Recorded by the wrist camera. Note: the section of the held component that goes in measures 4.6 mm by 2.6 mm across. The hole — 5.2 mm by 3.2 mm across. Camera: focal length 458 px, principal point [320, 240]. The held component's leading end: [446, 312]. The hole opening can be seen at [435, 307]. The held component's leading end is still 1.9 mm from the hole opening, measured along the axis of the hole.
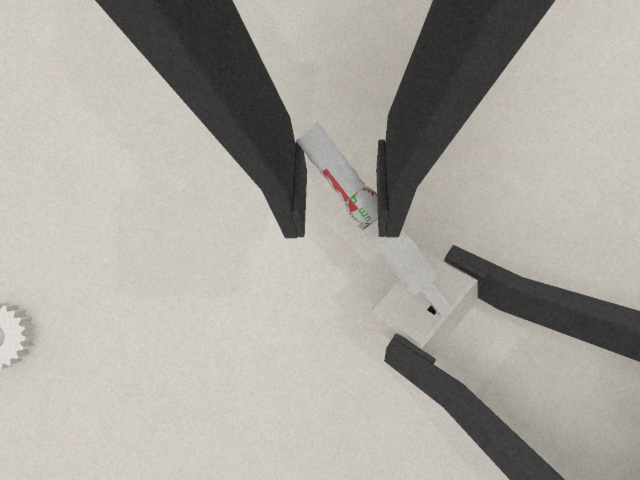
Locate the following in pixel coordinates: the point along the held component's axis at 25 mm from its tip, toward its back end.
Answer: [405, 259]
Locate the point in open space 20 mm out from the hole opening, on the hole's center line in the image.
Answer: [430, 278]
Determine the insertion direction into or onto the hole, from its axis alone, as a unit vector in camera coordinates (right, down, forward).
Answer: [0.26, 0.57, 0.78]
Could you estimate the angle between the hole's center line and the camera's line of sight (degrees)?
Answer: 27°
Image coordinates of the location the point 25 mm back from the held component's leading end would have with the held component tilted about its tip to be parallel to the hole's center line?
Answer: [441, 274]
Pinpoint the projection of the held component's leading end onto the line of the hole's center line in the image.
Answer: [434, 304]
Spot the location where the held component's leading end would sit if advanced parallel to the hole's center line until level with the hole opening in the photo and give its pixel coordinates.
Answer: [446, 314]
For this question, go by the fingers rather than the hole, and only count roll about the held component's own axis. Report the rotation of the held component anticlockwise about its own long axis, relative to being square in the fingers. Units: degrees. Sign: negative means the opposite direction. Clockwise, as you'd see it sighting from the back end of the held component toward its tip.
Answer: 18
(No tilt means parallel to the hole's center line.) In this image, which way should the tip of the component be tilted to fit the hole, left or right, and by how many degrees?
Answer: Left, 25 degrees
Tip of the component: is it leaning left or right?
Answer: Right.
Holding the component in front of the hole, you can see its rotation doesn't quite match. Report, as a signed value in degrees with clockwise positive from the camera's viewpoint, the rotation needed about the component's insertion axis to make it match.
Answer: -19 degrees
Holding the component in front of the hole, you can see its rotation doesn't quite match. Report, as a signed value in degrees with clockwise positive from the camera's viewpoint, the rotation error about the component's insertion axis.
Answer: +19 degrees
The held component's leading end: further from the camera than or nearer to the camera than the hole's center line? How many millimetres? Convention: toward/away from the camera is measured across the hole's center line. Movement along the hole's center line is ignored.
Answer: Nearer, 3.2 mm
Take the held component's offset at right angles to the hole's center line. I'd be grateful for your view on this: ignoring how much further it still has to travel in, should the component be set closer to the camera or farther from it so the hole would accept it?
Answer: farther
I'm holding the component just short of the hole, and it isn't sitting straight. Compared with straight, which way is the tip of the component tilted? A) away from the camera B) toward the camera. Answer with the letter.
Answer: B
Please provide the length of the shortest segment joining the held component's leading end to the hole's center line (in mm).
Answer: 4.7 mm
